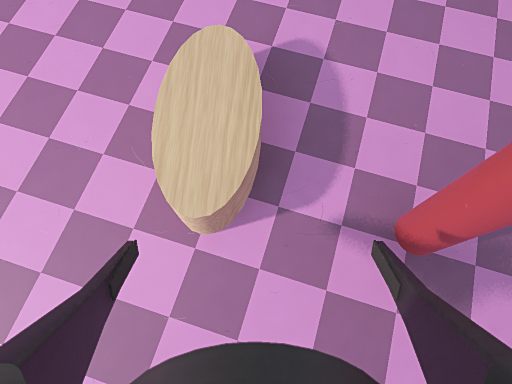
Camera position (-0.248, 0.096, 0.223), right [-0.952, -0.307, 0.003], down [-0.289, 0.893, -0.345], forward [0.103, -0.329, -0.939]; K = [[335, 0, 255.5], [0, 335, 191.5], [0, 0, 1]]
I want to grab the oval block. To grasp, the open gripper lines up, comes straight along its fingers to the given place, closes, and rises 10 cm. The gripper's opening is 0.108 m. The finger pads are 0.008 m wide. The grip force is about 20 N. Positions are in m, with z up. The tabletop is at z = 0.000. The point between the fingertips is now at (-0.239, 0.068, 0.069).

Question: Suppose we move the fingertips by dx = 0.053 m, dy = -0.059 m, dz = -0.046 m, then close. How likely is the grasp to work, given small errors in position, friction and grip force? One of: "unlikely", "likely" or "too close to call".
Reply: likely

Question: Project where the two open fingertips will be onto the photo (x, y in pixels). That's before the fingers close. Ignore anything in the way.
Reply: (124, 150) and (287, 151)
